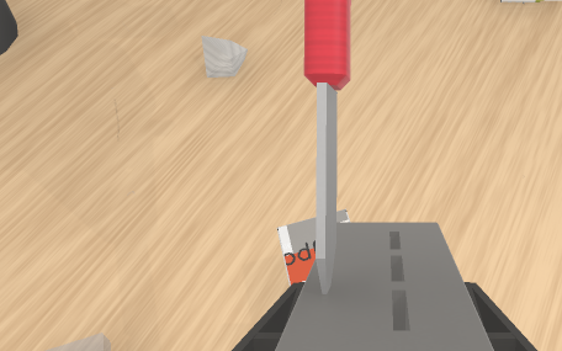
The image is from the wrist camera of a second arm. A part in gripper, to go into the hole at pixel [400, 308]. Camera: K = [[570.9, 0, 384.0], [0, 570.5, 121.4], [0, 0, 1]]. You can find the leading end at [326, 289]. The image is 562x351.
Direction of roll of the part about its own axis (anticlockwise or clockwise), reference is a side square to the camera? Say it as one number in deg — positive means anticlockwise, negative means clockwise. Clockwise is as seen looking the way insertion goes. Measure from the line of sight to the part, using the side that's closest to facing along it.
-7
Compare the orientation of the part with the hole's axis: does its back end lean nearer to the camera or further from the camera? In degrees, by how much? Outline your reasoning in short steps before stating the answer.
If it were straight, the part would be seen about 72° from end-on
It's seen about 76° from end-on
Its back end leans 76 - 72 = 4° further from the camera, so its leading end points nearer to the camera
Answer: Further, 4°
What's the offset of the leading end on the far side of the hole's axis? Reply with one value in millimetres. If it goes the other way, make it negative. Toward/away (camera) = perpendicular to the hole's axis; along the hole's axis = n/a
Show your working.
Leading end at [326, 289], hole at [400, 308]
Gap along the axis ≈ 0.4 mm
Pushed straight in, it lands at [326, 291]
Its miss has a component of 18.0 px further from the camera
Scale that way ≈ 1.82 px/mm
Offset = 18.0 / 1.82 = 9.9 mm
Answer: +9.9
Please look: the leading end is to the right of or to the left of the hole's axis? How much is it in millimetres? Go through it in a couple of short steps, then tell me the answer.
Leading end at [326, 289], hole at [400, 308]
Gap along the axis ≈ 0.4 mm
Pushed straight in, it lands at [326, 291]
Its miss has a component of 73.3 px to the left
Scale that way ≈ 5.26 px/mm
Offset = 73.3 / 5.26 = 13.9 mm
Answer: Left, 13.9 mm
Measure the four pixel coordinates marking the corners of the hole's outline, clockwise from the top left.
[391, 290], [405, 290], [410, 330], [393, 330]
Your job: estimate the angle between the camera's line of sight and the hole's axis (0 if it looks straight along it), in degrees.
70°
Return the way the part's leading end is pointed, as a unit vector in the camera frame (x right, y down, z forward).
[0.00, 1.00, -0.04]
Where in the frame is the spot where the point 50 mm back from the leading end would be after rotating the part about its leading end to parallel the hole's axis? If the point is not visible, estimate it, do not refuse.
[325, 36]
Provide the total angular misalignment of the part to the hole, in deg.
5°
